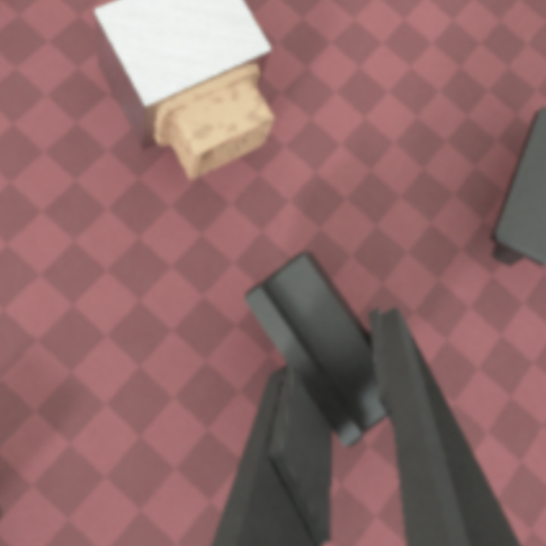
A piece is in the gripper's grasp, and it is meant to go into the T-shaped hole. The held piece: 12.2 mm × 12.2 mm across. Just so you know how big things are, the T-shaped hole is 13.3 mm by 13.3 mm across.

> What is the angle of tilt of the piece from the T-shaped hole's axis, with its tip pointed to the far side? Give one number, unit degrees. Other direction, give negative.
-1.3

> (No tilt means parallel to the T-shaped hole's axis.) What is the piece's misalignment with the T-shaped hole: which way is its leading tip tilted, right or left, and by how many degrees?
Left, 5.8 degrees

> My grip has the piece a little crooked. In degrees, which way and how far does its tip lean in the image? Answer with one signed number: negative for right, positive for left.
5.8°

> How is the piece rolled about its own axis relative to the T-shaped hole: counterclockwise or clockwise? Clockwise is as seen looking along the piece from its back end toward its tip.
Counterclockwise

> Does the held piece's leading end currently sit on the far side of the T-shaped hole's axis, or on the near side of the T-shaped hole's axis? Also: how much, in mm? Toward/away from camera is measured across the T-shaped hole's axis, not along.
1.0 mm to the near side
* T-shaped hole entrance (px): [231, 149]
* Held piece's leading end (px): [278, 269]
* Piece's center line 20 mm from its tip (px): [344, 364]
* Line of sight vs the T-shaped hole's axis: 76.6 deg
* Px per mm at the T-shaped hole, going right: 5.5
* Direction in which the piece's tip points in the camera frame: [-0.59, -0.78, 0.19]
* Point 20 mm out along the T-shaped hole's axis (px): [283, 243]
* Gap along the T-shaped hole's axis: 23.6 mm
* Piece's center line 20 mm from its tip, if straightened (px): [334, 371]
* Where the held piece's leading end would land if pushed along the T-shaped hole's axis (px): [216, 156]
